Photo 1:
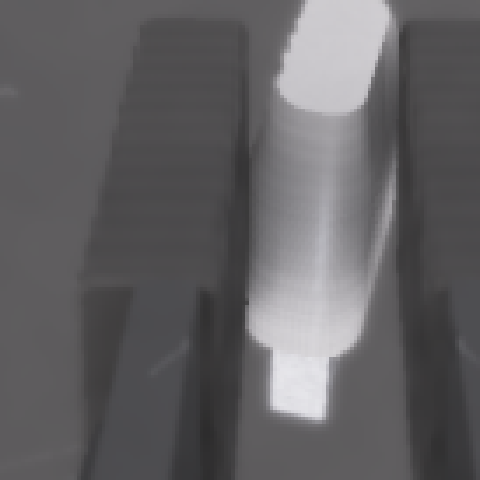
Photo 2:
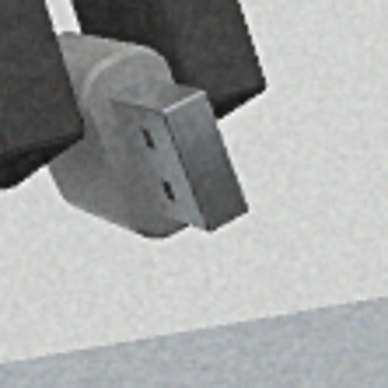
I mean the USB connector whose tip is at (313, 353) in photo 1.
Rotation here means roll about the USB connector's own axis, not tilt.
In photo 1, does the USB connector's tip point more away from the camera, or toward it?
Away
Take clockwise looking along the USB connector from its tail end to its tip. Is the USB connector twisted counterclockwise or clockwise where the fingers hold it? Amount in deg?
Clockwise, 13°
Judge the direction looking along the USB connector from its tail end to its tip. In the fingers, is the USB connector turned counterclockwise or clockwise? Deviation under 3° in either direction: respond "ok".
Clockwise
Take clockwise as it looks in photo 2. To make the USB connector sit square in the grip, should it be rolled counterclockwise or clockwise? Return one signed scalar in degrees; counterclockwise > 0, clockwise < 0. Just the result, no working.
-13
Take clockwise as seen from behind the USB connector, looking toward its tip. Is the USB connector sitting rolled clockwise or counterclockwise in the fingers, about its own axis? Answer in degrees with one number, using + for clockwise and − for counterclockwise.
13
